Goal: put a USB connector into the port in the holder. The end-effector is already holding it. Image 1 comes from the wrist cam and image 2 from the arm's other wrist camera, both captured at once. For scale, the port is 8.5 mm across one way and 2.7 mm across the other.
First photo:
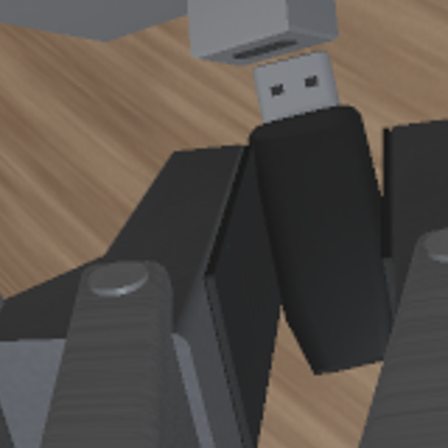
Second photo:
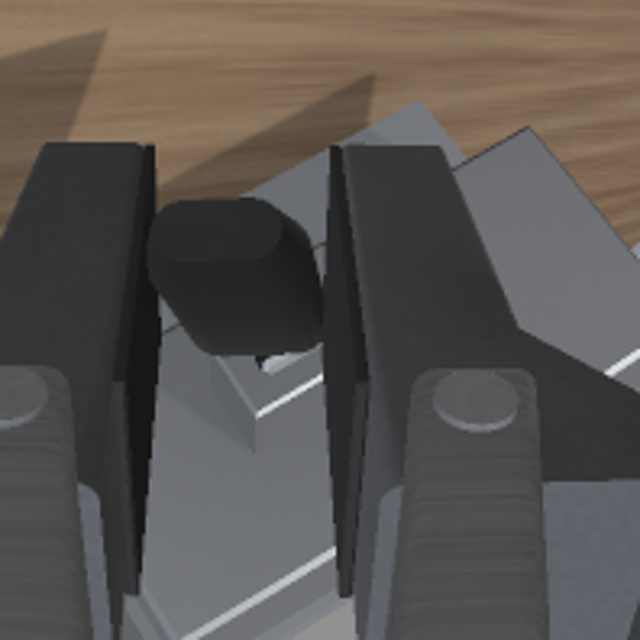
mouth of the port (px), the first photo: (264, 49)
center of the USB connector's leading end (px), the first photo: (290, 61)
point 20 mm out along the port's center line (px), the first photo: (282, 236)
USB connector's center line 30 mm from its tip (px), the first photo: (352, 338)
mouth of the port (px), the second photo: (297, 343)
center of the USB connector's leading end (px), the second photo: (268, 342)
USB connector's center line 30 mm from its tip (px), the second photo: (221, 241)
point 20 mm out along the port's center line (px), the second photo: (308, 244)
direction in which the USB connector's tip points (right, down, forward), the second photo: [0.12, 0.32, 0.94]
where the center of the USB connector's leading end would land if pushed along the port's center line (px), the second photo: (267, 349)
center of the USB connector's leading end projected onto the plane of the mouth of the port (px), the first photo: (288, 45)

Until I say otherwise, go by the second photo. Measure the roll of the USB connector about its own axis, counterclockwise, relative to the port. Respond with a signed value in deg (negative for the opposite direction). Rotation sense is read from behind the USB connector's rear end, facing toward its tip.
-32

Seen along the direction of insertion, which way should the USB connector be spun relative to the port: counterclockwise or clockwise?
It should be spun counterclockwise.

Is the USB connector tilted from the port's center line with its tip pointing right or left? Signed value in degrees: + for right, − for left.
7

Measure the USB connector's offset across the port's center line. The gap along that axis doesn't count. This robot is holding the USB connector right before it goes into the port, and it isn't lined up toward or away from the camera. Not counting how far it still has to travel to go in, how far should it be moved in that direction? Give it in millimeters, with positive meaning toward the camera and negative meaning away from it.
-1 mm

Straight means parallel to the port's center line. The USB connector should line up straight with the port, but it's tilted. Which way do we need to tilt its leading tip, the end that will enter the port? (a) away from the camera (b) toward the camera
b

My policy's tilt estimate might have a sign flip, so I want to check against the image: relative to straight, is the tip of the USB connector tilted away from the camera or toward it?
The tip is tilted away from the camera.
